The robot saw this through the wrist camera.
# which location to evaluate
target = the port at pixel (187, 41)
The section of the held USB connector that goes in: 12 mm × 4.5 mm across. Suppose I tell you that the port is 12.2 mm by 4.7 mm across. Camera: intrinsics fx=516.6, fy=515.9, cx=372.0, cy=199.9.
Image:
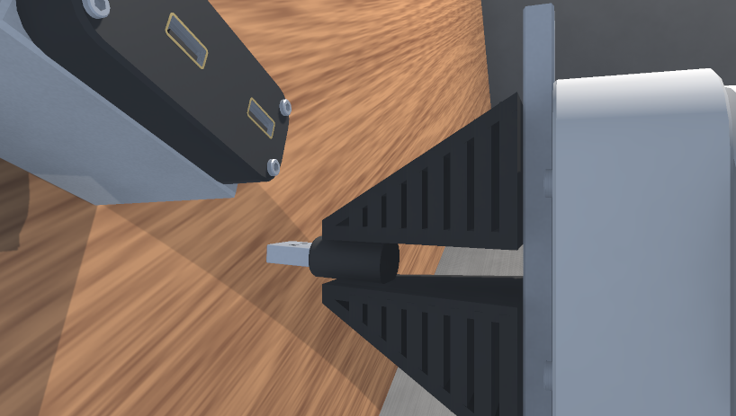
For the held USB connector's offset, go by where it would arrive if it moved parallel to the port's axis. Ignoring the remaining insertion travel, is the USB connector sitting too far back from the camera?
Yes.
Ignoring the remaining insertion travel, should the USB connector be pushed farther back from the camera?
No.
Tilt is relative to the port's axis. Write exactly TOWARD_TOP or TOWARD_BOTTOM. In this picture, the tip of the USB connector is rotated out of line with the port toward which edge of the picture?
TOWARD_TOP
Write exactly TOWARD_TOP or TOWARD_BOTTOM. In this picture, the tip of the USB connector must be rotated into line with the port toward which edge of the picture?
TOWARD_BOTTOM
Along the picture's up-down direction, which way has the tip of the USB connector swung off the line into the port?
Upward
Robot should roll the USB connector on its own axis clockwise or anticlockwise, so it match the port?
clockwise
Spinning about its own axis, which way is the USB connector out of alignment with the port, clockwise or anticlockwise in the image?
It's out anticlockwise.
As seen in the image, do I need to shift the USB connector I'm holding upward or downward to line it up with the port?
upward
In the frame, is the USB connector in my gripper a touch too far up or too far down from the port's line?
down
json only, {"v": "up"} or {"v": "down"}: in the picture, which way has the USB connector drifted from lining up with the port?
{"v": "down"}
